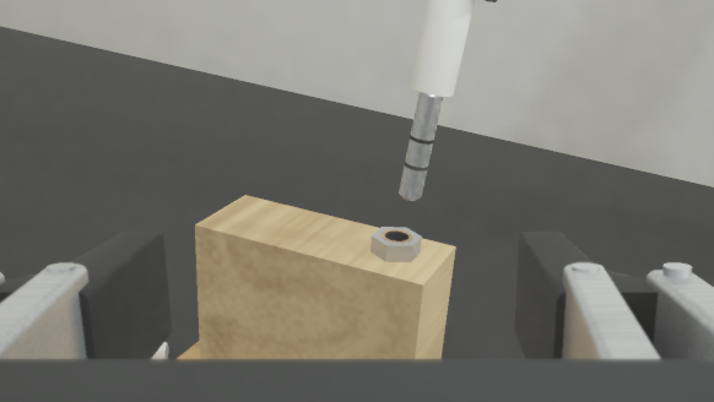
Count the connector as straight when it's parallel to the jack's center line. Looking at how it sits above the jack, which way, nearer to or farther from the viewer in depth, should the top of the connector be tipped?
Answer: Toward the viewer
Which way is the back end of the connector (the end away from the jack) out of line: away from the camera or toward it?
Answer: Away from the camera
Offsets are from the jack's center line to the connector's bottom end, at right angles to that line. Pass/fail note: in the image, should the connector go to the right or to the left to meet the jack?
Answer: To the left
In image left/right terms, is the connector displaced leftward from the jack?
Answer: No
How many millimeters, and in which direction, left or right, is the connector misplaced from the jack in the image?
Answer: 2.4 mm, right
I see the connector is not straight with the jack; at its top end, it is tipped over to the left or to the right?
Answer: It is tipped to the right.
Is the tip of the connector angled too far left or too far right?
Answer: Too far left
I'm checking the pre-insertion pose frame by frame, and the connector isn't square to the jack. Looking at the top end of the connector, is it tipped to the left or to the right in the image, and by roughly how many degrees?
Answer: To the right, about 6°
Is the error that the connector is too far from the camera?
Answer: Yes
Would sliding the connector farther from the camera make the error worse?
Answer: Yes
